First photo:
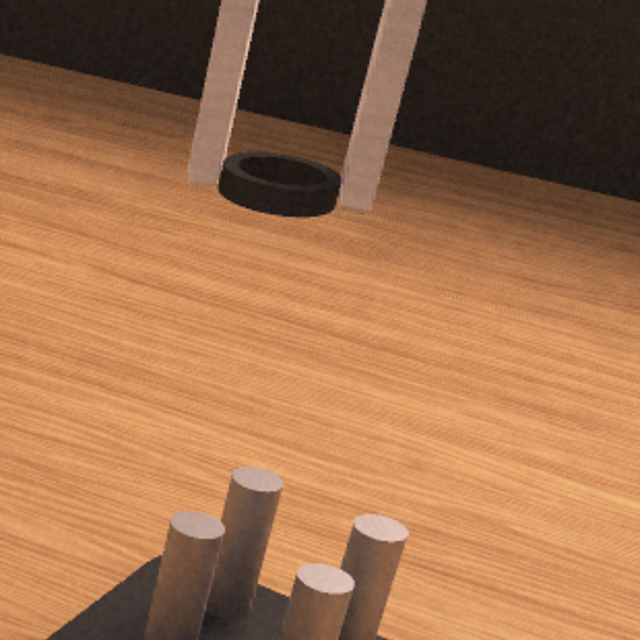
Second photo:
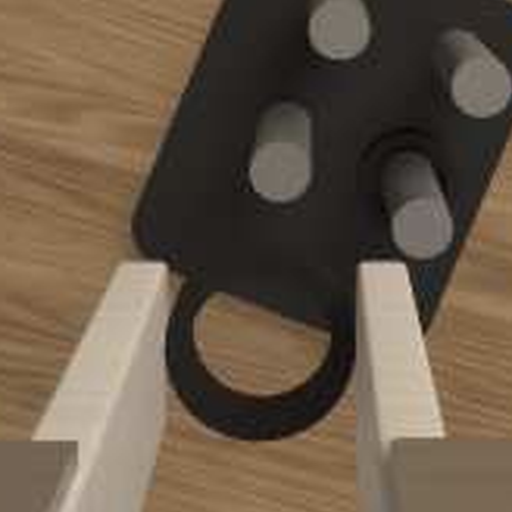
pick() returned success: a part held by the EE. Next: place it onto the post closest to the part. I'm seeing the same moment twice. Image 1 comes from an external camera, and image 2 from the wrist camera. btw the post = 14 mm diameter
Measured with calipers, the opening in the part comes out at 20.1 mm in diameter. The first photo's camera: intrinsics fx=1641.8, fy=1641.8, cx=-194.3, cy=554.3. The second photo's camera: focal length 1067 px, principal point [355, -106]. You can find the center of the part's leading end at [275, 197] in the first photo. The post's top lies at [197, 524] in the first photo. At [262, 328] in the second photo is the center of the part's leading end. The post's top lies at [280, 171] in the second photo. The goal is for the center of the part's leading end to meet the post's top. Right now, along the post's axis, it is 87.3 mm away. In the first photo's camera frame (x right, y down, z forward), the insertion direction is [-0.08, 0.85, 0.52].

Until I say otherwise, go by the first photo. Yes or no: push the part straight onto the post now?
Yes. It's lined up and straight, so push it straight on.
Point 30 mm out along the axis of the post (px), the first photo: [222, 421]
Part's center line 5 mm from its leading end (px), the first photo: [280, 176]
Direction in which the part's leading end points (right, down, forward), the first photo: [-0.08, 0.85, 0.52]
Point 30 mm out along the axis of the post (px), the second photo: [275, 214]
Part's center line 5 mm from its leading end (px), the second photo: [261, 343]
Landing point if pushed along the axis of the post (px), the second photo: [280, 163]
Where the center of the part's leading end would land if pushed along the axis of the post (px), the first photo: [198, 521]
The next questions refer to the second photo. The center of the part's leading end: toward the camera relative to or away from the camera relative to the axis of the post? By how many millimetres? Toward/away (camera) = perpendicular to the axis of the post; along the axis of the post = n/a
Toward, 1.8 mm
